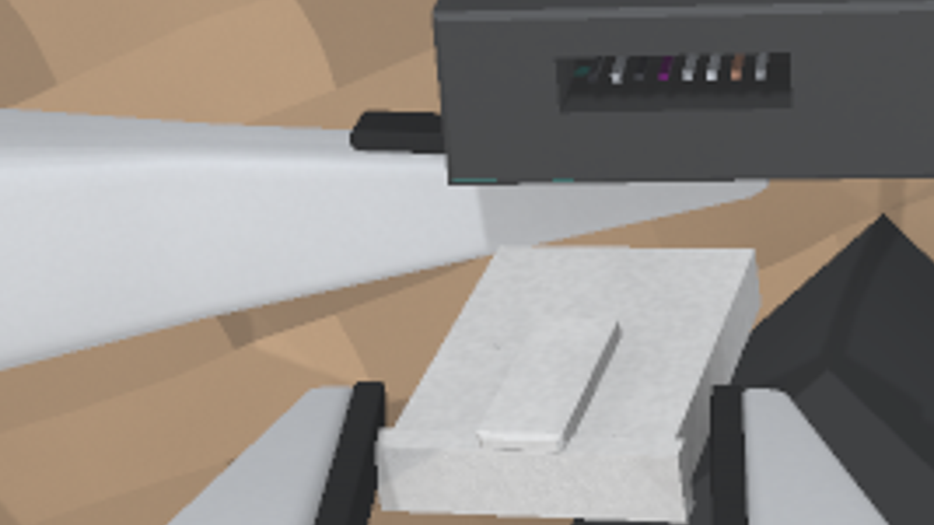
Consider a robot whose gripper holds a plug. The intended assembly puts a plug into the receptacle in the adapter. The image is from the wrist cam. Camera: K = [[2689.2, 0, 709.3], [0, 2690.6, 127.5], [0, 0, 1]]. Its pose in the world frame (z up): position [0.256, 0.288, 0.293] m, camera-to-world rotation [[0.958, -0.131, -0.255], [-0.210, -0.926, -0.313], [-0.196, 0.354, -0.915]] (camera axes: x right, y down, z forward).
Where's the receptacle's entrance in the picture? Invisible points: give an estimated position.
(673,83)
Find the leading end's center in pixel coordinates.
(630,272)
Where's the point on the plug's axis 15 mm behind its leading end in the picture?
(575,385)
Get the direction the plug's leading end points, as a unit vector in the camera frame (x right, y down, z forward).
[0.22, -0.46, 0.86]
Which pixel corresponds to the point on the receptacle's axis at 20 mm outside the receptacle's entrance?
(647,179)
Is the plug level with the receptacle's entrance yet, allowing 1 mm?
no
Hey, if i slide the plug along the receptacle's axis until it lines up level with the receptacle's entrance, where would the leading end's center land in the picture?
(673,110)
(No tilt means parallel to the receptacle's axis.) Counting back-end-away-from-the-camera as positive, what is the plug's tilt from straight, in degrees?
7 degrees
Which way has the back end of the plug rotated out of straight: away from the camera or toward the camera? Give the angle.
Away from the camera, 7°
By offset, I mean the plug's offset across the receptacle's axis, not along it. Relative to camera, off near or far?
Far
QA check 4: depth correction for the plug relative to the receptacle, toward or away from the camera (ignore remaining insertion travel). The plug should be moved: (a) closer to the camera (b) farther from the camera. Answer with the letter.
a
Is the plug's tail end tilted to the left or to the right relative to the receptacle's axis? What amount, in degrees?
6° left
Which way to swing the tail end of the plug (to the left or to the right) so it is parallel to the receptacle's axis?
right
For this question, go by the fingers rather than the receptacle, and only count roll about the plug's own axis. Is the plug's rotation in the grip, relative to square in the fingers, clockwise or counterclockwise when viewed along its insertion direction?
Counterclockwise
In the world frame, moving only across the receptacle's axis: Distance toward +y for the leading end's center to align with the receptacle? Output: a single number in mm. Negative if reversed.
+2
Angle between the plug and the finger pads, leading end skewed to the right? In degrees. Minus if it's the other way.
+13
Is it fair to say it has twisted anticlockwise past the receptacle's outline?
Yes
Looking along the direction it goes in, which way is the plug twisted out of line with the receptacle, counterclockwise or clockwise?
It's twisted 3° counterclockwise out of line.
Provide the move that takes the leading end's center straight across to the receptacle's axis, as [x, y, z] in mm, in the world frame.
[0.6, 2.3, 0.1]
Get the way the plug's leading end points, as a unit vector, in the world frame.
[0.05, 0.11, -0.99]
